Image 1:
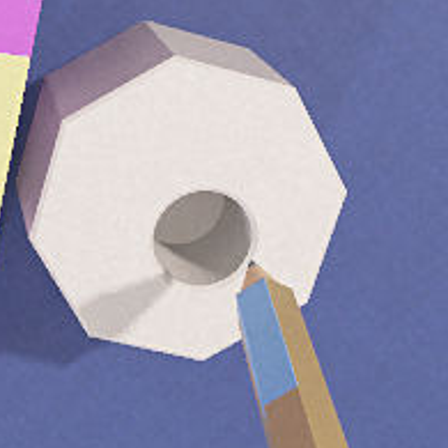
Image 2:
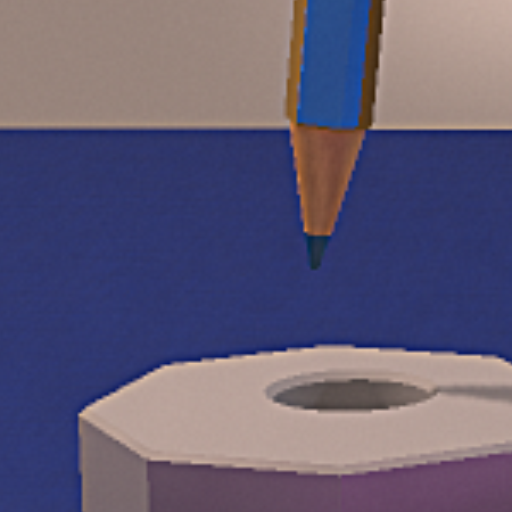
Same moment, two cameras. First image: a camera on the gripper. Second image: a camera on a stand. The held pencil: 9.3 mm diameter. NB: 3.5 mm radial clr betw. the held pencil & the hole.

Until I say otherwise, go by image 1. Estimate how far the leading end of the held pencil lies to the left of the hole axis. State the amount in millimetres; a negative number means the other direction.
-5.1
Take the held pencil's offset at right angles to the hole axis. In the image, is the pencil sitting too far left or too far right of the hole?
Right
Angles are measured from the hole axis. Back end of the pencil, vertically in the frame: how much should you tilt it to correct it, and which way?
3°, up
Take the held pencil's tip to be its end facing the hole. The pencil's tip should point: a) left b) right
a
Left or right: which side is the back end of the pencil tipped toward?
Left
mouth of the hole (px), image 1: (203, 240)
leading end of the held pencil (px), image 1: (252, 262)
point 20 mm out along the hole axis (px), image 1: (230, 285)
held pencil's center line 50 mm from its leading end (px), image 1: (301, 429)
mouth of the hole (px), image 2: (351, 390)
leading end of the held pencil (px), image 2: (314, 268)
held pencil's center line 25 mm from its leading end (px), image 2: (336, 31)
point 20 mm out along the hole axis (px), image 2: (347, 200)
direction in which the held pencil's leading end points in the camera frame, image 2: [-0.11, 0.95, 0.29]
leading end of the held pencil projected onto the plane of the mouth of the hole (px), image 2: (317, 382)
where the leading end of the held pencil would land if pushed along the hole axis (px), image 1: (234, 236)
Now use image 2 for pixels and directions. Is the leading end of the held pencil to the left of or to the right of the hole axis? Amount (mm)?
left, 3.6 mm
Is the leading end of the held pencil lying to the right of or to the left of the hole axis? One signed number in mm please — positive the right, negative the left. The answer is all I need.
-3.6
